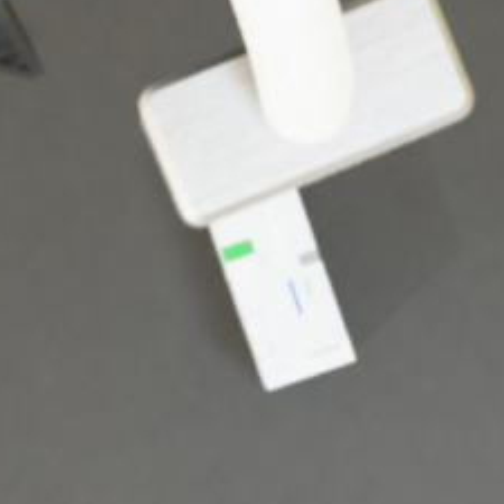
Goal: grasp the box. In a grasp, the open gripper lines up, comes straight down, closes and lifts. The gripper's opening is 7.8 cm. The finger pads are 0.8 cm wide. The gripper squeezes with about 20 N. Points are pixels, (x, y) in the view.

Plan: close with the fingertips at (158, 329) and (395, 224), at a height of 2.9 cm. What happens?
It's held firmly, and lifts cleanly.
